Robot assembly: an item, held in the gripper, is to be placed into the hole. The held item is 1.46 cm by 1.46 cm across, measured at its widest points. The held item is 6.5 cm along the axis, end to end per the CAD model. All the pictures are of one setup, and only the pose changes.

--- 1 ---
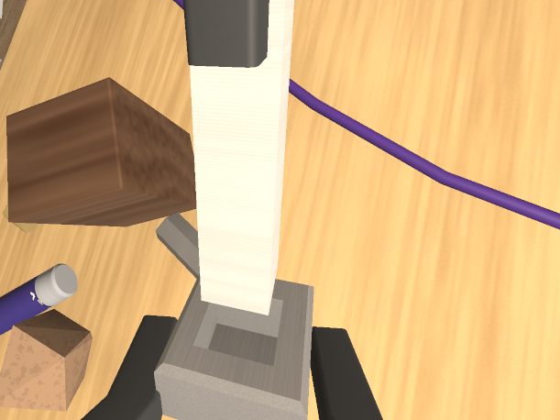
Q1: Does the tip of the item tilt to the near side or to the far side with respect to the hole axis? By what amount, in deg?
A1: 0°
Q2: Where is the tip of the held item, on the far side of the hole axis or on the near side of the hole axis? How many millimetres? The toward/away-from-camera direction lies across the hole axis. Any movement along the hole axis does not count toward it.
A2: 0.0 mm
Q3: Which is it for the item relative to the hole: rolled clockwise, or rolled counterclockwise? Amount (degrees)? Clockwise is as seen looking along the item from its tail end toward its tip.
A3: 0°
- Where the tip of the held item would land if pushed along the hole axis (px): (241, 321)
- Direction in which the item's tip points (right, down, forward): [0.02, 0.92, 0.39]

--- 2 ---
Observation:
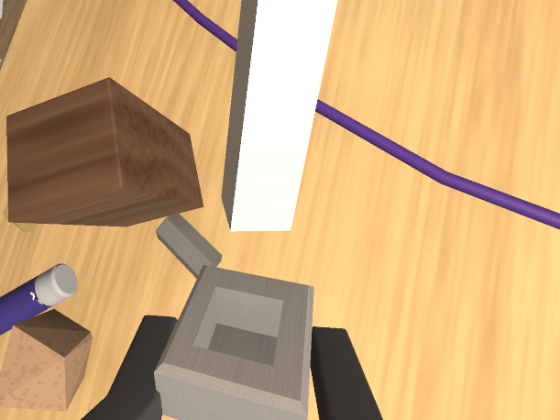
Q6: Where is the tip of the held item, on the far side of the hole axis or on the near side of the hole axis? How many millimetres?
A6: Far side, 13.4 mm
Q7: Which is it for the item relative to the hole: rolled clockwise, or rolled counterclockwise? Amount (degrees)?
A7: Counterclockwise, 24°
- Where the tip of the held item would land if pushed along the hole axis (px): (251, 281)
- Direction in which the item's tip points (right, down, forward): [-0.08, 0.91, 0.40]

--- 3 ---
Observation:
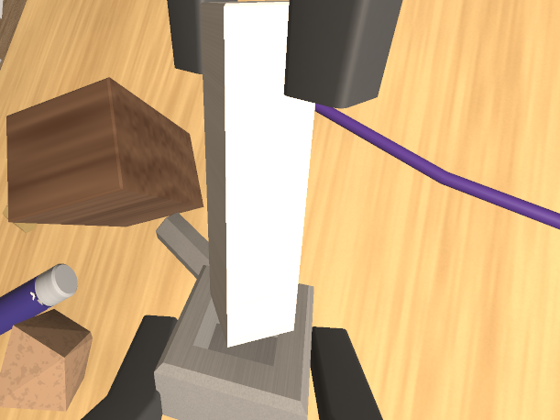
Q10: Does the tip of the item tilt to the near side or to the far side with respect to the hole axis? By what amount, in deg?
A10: 0°
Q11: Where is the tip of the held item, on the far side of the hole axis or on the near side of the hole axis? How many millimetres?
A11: Near side, 3.5 mm
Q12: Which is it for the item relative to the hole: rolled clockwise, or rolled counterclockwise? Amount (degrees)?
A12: Counterclockwise, 31°
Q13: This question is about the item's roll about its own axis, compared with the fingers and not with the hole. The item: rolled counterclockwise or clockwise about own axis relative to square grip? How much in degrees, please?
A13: Clockwise, 24°
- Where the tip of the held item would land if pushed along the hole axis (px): (248, 334)
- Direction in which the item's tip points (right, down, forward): [0.02, 0.92, 0.39]

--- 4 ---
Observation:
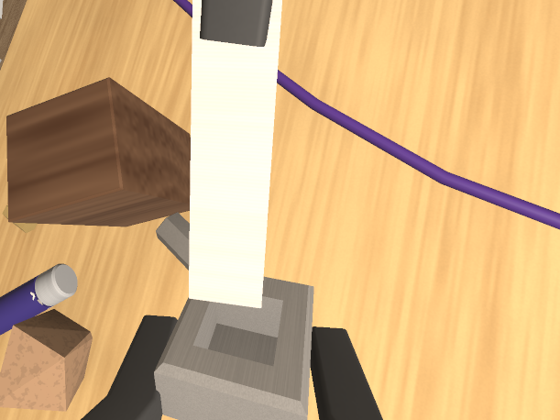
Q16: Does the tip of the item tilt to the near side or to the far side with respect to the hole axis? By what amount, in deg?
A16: Near side, 10°
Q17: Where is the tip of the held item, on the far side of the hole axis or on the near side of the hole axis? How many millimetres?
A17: Near side, 3.1 mm
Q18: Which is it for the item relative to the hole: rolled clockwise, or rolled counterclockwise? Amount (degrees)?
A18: Counterclockwise, 7°
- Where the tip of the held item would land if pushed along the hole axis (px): (229, 332)
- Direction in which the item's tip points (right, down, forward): [-0.03, 0.97, 0.23]

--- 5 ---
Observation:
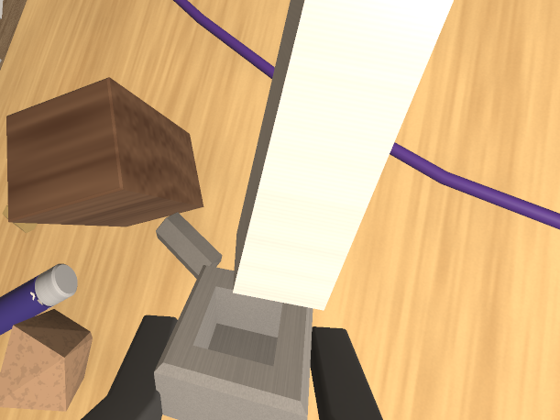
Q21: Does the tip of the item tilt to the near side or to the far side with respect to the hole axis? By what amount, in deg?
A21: Far side, 1°
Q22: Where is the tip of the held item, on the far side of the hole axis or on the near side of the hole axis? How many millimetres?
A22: Near side, 12.5 mm
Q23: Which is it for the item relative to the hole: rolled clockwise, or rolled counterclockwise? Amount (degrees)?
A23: Counterclockwise, 11°
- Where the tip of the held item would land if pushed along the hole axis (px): (268, 375)
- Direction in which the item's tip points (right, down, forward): [-0.15, 0.89, 0.43]

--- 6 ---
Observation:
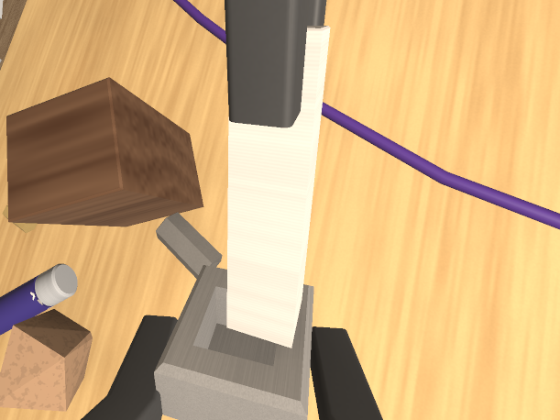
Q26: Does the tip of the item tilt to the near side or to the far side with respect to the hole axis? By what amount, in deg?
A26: Near side, 3°
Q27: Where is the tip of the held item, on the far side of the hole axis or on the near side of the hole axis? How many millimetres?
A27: Near side, 0.1 mm
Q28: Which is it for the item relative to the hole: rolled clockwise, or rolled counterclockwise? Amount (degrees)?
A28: Clockwise, 5°
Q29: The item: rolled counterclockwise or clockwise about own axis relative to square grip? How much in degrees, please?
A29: 0°
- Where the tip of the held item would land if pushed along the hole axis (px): (265, 323)
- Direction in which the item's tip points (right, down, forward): [0.00, 0.94, 0.35]

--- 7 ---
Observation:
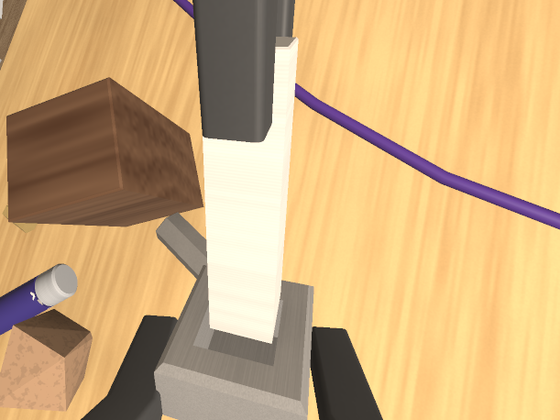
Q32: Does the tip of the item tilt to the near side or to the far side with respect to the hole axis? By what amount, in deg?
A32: 0°
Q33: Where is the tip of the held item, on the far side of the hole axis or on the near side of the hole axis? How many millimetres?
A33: Far side, 2.2 mm
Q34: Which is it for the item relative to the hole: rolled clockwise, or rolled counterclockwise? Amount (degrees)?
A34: Clockwise, 1°
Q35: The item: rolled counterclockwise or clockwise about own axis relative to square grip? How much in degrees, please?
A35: 0°
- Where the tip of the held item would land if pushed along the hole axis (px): (246, 314)
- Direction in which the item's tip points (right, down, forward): [0.02, 0.92, 0.39]
